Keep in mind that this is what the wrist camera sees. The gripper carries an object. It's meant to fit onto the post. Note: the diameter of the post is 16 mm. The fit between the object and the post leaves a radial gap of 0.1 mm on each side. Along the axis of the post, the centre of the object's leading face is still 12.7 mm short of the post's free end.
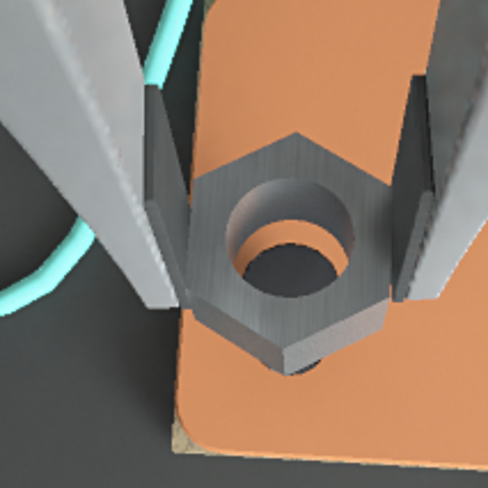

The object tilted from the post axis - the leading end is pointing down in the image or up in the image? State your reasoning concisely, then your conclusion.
Leading end at (291, 274)
10 mm back along its center line: (290, 247)
If it were straight, that would be at (291, 258)
The difference has a component of 11.2 px up in the image
At about 7.55 px/mm, that's 11.2 / 7.55 = 1.5 mm
Its rear end leans asin(1.5 / 10) = 9° that way, so its leading end points down in the image
So: down

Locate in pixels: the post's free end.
(290, 291)

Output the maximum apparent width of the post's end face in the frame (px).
96

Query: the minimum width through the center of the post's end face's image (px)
93

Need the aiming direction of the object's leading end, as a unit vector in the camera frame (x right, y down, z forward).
[0.03, 0.30, 0.95]

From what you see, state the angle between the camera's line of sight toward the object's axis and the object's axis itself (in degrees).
20

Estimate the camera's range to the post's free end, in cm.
15.3 cm

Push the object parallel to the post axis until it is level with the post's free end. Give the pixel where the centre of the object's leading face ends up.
(291, 291)
